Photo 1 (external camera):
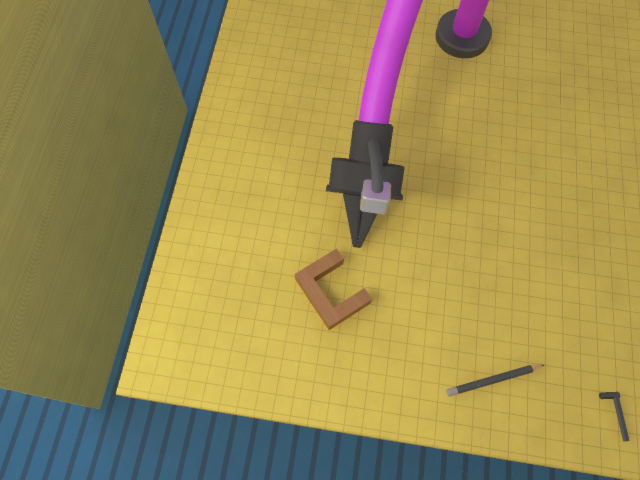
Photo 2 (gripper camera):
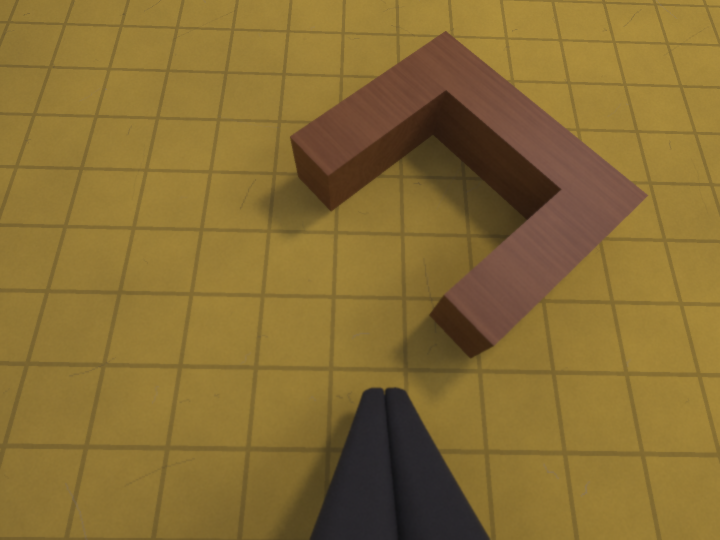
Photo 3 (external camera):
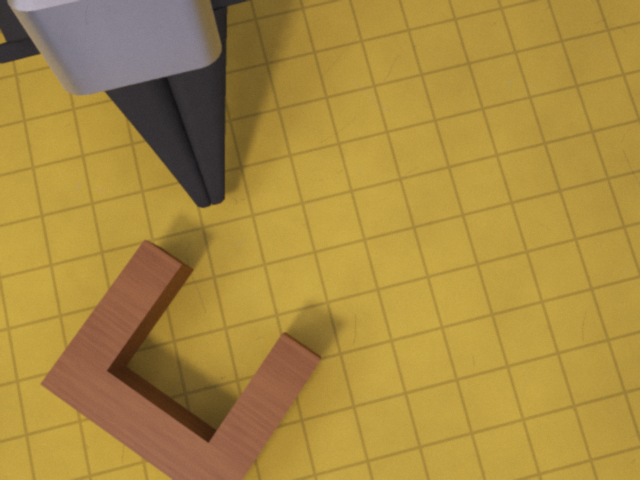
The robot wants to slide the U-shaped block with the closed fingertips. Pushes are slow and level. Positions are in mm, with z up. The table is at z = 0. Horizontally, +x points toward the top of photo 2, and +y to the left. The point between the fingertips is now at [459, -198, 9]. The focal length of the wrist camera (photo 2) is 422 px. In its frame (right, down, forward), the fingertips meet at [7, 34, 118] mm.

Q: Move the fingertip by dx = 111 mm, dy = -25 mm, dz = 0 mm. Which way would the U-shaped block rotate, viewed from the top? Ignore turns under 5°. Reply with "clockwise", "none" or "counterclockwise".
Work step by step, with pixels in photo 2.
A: The push goes from [384, 393] to [446, 81].
In photo 2, it goes mostly up.
The center of mass is at [471, 174]. Projected to the push's height, it's at [468, 178].
The push's line passes left of the center of mass.
Pushing up, left of the center of mass, turns it clockwise.
Answer: clockwise
